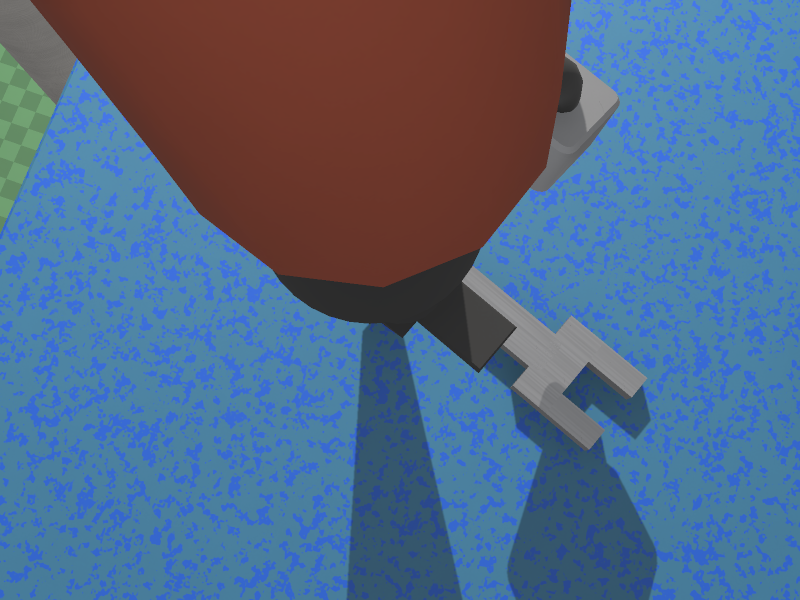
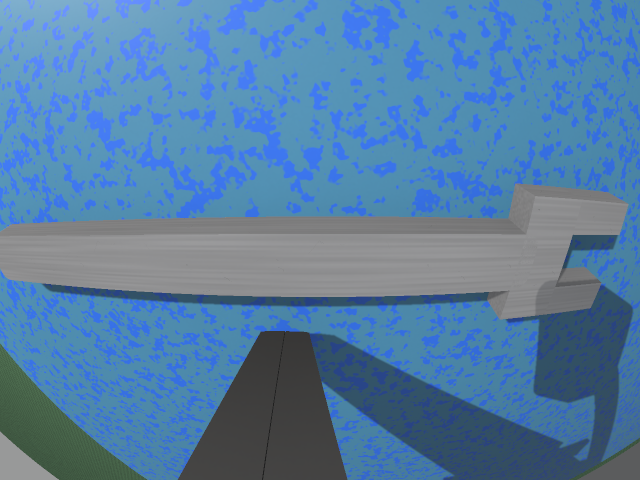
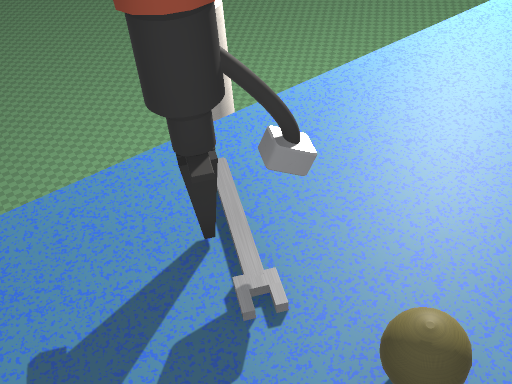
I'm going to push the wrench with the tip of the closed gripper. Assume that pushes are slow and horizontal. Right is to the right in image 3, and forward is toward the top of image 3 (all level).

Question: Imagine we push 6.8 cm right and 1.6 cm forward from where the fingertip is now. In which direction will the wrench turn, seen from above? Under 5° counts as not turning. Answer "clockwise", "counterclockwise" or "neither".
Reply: clockwise
